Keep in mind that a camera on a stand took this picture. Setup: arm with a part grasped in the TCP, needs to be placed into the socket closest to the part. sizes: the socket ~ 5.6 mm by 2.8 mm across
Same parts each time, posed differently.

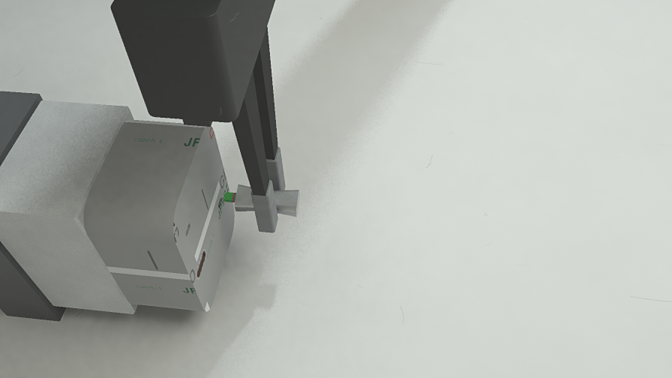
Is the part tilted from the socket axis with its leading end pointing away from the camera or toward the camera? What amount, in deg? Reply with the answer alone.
4° toward
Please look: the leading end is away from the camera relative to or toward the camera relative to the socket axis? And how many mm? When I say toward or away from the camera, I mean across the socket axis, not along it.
1.6 mm toward
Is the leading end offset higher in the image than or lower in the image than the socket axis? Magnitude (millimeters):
3.1 mm higher
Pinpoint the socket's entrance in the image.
[220, 202]
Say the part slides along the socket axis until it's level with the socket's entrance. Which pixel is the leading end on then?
[219, 196]
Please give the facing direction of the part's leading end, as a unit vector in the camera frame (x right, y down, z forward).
[-1.00, -0.09, 0.03]

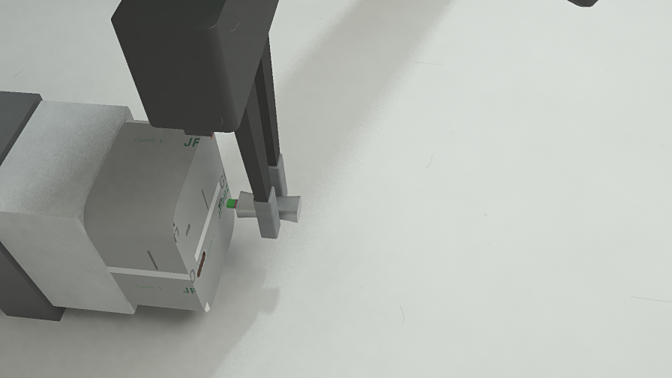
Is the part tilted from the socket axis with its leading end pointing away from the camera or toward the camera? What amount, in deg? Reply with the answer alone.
0°
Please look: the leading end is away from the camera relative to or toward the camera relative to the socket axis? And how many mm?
0.0 mm
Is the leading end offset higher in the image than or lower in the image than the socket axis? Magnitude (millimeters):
0.0 mm
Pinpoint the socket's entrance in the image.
[220, 202]
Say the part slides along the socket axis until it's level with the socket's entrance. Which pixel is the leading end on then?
[220, 202]
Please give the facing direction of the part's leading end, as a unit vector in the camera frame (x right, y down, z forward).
[-0.99, -0.08, 0.10]

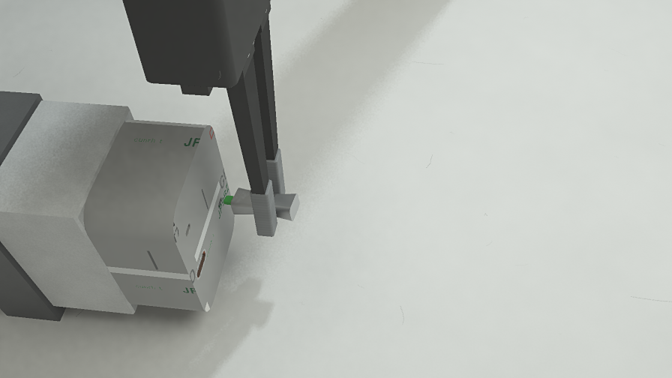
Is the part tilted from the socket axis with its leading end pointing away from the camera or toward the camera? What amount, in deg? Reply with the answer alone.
9° away
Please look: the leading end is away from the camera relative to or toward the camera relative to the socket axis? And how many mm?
2.5 mm toward
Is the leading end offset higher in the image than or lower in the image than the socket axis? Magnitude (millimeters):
1.6 mm higher
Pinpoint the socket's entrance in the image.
[220, 202]
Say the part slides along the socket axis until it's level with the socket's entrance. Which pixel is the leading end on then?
[219, 199]
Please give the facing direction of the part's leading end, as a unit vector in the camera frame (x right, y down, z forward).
[-0.96, -0.09, 0.26]

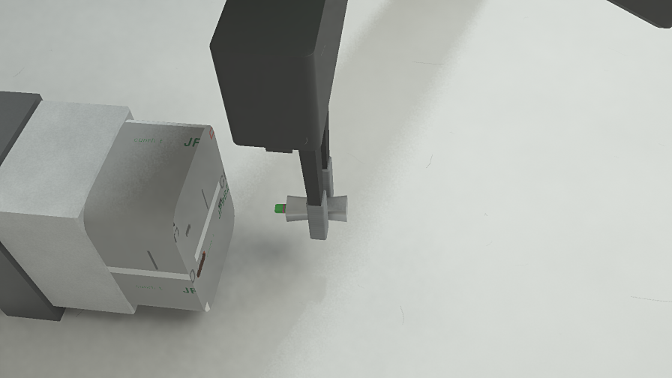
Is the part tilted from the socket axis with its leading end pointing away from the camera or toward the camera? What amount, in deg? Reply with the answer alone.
0°
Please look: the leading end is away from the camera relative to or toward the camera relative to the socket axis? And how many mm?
7.3 mm away
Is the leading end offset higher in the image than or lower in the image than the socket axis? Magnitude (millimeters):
0.6 mm lower
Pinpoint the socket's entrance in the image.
[220, 202]
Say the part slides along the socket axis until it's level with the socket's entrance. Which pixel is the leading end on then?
[224, 204]
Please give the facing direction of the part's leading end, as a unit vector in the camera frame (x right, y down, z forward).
[-1.00, 0.00, 0.09]

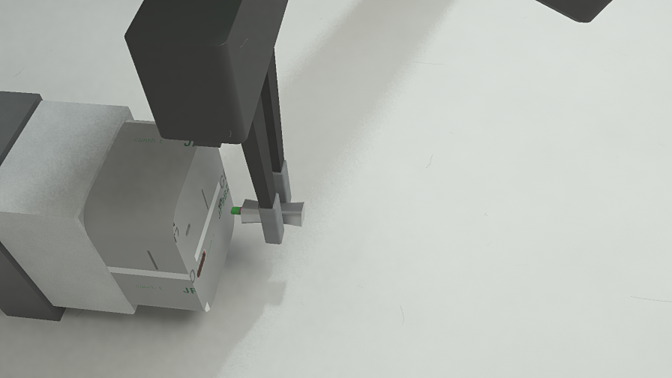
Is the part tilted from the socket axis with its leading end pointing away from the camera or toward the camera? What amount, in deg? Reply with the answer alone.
1° toward
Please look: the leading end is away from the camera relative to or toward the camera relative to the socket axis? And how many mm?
4.6 mm away
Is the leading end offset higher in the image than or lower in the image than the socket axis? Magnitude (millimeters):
3.3 mm lower
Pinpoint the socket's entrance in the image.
[220, 202]
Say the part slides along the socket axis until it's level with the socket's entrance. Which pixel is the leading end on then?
[222, 209]
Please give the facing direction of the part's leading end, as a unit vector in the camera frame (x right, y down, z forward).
[-1.00, -0.05, 0.08]

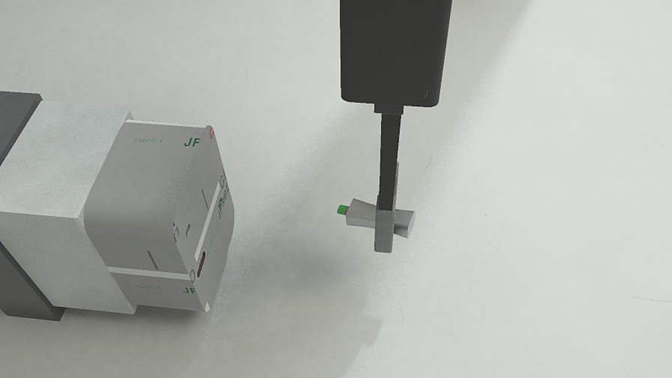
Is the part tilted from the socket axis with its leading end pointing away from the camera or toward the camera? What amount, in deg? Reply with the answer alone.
12° away
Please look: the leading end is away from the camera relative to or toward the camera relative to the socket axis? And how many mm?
2.3 mm toward
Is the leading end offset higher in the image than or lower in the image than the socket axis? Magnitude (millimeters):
1.8 mm higher
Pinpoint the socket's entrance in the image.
[220, 202]
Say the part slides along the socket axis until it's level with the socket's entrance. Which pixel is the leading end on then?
[219, 198]
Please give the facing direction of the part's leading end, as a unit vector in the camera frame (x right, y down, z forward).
[-0.93, -0.19, 0.31]

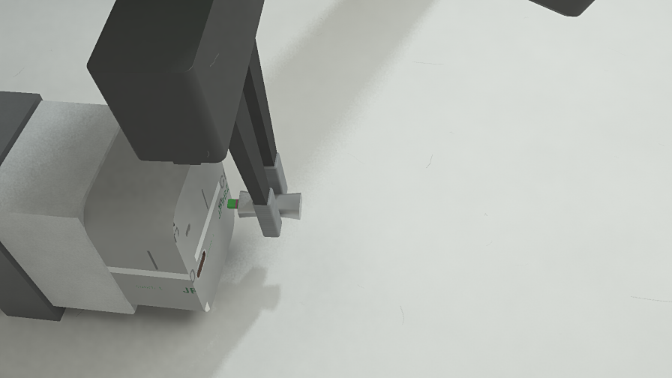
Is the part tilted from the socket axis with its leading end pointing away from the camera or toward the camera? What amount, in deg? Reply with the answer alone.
2° toward
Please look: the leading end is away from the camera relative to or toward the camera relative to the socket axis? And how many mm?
0.1 mm toward
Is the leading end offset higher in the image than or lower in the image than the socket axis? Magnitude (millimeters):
0.2 mm lower
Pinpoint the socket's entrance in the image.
[220, 202]
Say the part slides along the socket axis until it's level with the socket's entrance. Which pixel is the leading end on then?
[220, 203]
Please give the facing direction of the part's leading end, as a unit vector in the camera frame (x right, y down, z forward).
[-1.00, -0.03, 0.06]

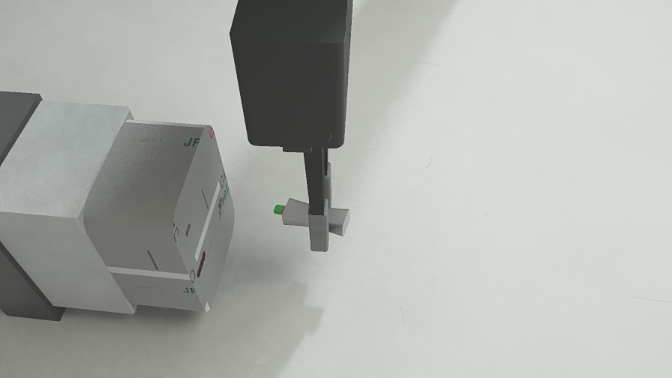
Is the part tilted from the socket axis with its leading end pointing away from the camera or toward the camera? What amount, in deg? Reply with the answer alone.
8° away
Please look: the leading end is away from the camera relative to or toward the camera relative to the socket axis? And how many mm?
1.5 mm toward
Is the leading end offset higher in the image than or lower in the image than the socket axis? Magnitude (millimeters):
0.7 mm lower
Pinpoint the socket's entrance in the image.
[220, 202]
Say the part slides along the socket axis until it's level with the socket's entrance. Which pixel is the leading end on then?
[219, 204]
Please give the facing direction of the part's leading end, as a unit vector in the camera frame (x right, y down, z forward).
[-0.96, -0.18, 0.23]
